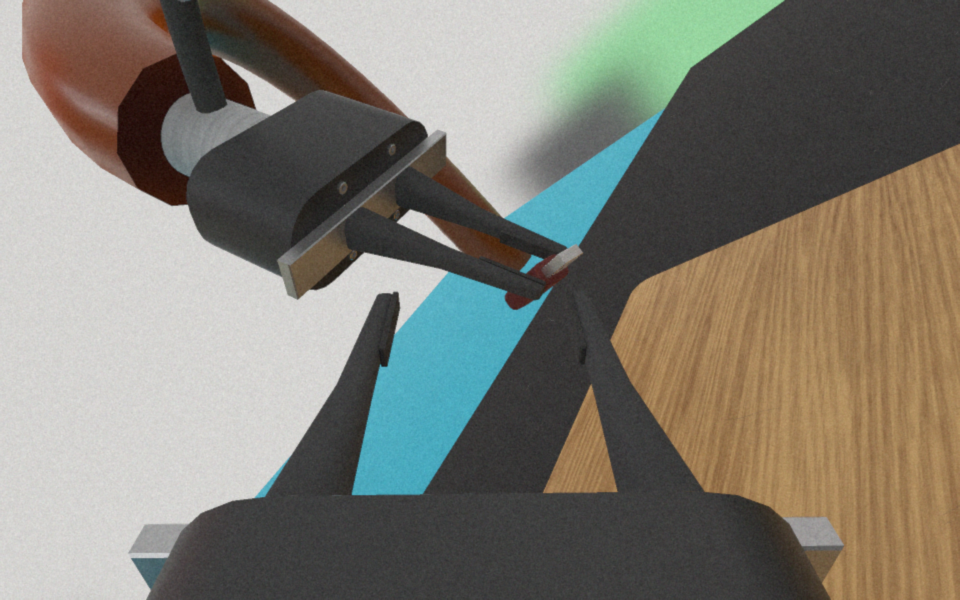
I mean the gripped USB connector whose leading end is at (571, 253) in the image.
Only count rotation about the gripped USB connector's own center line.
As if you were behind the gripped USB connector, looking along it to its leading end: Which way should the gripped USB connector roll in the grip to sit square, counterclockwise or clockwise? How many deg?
17.6° clockwise

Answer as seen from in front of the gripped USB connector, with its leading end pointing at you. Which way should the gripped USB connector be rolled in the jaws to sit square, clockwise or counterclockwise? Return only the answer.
counterclockwise
